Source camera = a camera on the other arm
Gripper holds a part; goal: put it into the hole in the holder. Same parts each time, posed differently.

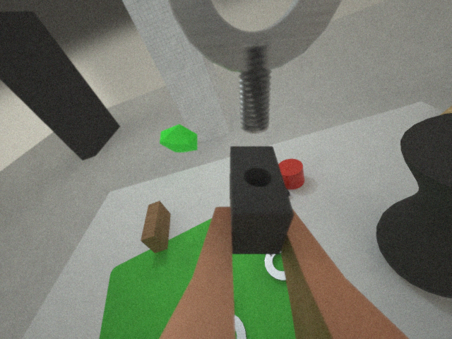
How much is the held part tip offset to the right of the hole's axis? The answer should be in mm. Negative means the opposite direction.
-2.7

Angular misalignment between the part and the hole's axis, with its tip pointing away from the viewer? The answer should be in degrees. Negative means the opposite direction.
-4.7
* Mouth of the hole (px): (257,176)
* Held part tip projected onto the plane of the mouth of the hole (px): (249,171)
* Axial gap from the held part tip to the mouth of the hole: 16.3 mm

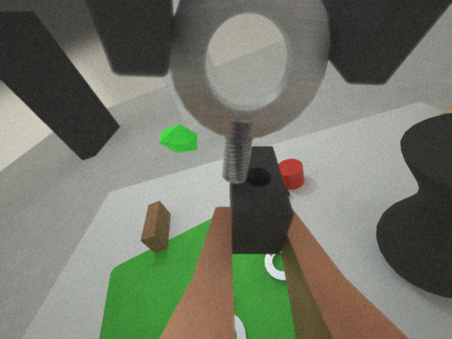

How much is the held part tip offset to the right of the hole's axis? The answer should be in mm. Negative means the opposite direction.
-7.4

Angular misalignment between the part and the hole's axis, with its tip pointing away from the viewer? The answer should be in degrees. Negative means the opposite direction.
-6.3
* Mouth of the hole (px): (257,176)
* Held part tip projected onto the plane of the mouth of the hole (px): (234,178)
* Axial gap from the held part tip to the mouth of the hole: 0.8 mm

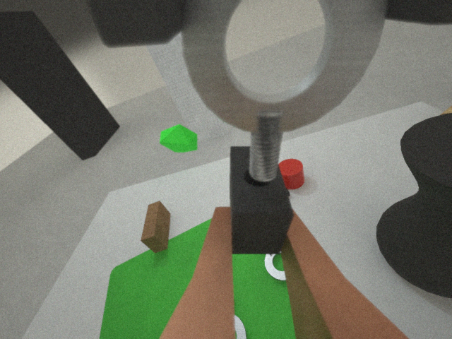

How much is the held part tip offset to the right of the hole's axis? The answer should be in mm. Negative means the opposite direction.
1.4
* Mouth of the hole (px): (257,176)
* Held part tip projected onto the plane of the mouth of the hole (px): (260,184)
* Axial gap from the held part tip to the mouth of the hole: 5.0 mm

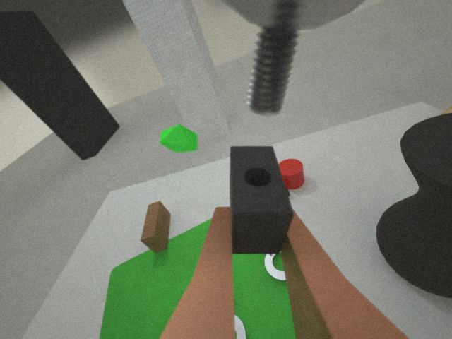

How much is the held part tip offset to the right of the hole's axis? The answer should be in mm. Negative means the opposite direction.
-0.9

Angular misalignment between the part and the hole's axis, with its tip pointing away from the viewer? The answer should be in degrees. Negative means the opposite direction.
-2.4
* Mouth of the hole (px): (257,176)
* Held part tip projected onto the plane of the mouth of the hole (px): (253,187)
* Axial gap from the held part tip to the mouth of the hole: 25.1 mm
